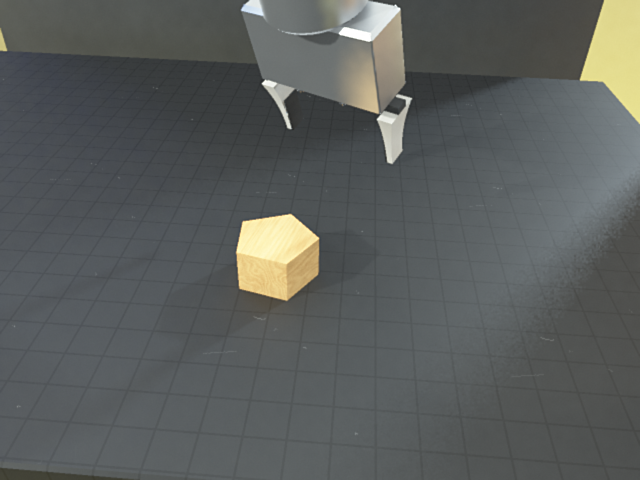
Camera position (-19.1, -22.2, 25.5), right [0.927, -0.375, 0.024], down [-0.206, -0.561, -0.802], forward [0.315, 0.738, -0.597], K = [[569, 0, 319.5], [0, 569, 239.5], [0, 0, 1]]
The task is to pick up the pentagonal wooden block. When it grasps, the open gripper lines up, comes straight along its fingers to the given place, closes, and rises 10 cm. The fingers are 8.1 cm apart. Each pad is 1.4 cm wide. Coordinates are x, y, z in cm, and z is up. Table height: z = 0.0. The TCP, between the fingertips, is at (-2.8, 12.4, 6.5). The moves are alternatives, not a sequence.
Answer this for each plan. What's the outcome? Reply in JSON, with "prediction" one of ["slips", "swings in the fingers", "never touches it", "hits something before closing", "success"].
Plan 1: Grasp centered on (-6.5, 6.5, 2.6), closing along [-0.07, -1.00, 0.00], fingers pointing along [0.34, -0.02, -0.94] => {"prediction": "slips"}
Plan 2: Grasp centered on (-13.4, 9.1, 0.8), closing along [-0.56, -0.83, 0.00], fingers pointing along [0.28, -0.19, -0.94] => {"prediction": "never touches it"}
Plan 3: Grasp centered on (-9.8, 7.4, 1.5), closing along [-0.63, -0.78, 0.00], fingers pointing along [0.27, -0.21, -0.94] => {"prediction": "success"}
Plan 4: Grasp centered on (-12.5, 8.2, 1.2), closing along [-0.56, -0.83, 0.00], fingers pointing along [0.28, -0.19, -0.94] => {"prediction": "slips"}
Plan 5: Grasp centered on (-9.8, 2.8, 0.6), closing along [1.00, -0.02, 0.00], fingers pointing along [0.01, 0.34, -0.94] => {"prediction": "never touches it"}
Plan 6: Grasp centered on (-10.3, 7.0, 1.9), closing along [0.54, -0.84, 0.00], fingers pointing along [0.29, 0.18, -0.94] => {"prediction": "success"}
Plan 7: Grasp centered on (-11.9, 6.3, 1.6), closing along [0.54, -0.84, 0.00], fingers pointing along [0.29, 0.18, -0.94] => {"prediction": "success"}
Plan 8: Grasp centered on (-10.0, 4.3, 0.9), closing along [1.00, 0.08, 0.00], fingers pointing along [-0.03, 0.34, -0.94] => {"prediction": "slips"}
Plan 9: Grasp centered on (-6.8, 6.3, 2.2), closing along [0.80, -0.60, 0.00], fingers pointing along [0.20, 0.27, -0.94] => {"prediction": "hits something before closing"}
